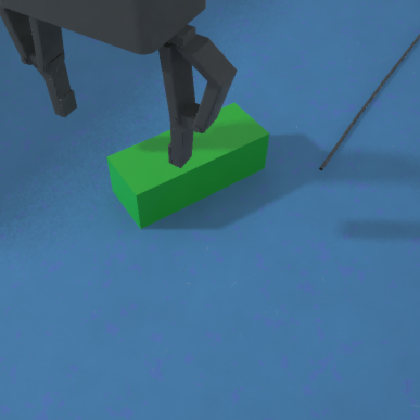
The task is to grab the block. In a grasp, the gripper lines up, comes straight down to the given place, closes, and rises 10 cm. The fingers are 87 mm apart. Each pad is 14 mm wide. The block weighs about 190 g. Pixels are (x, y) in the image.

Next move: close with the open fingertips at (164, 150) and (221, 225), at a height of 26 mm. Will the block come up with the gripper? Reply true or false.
false
